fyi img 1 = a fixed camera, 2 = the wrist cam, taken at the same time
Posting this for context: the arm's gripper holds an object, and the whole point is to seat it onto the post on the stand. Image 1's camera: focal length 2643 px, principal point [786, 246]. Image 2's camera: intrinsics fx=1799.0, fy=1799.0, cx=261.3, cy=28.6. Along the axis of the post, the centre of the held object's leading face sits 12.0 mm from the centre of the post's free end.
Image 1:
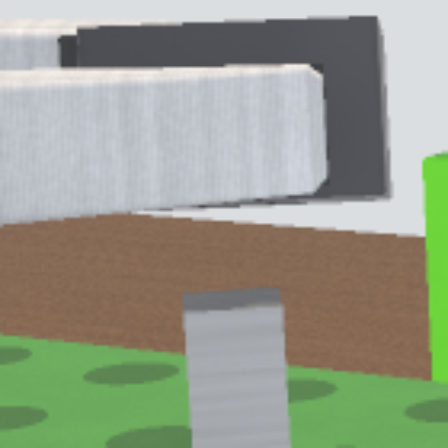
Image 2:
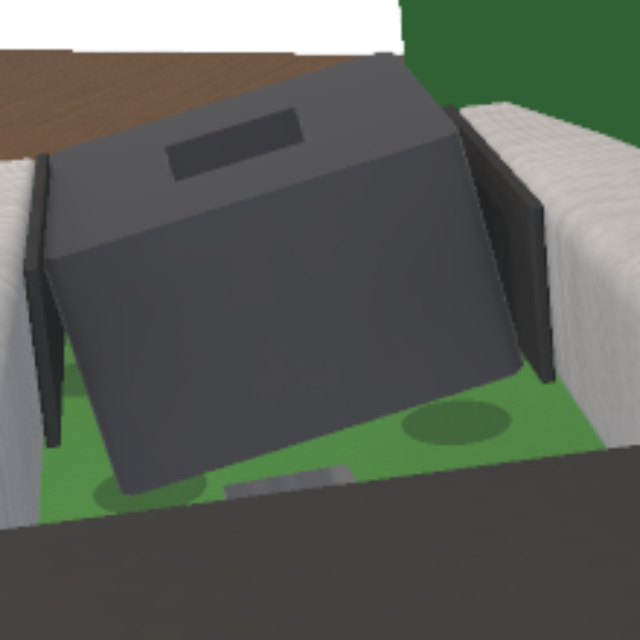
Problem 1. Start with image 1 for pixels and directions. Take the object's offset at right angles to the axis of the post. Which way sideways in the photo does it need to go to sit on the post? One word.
left
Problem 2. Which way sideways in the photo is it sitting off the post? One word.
right
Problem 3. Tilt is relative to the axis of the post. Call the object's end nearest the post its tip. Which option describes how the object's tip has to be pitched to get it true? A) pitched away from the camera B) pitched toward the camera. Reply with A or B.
A
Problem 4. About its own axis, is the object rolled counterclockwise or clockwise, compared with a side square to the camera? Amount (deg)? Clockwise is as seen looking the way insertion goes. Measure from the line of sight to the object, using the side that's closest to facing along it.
4.1° clockwise
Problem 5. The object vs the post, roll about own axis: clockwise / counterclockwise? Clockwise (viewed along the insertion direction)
Clockwise
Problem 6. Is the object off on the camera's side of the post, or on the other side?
the camera's side
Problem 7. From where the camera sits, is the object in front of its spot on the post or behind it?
in front
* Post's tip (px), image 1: [231, 299]
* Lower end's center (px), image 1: [247, 204]
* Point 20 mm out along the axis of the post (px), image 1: [221, 137]
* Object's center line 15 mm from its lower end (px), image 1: [241, 80]
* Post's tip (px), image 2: [298, 501]
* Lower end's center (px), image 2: [301, 359]
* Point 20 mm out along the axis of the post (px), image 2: [276, 286]
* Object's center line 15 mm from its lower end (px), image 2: [253, 204]
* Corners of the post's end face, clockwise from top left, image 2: [222, 485], [346, 463], [378, 518], [245, 542]
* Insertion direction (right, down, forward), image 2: [0.10, 0.98, 0.19]
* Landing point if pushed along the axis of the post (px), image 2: [313, 485]
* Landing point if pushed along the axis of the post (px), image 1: [253, 301]
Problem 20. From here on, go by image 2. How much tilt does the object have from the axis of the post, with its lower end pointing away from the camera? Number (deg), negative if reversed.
1.1
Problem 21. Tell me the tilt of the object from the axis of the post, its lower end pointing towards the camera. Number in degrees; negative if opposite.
-1.1
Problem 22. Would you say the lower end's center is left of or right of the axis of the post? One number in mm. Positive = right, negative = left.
1.5
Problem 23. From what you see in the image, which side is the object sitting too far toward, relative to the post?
The right
